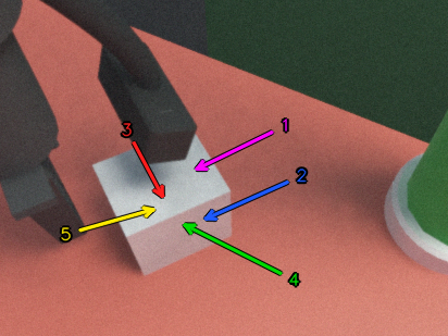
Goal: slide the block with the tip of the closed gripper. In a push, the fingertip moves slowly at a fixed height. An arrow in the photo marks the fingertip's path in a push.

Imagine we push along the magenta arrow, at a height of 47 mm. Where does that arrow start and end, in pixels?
From [271, 132] to [197, 168]

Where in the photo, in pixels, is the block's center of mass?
[166, 202]

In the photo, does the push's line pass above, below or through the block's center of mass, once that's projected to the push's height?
Through it

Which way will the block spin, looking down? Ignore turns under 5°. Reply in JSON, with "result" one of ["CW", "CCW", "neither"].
{"result": "neither"}
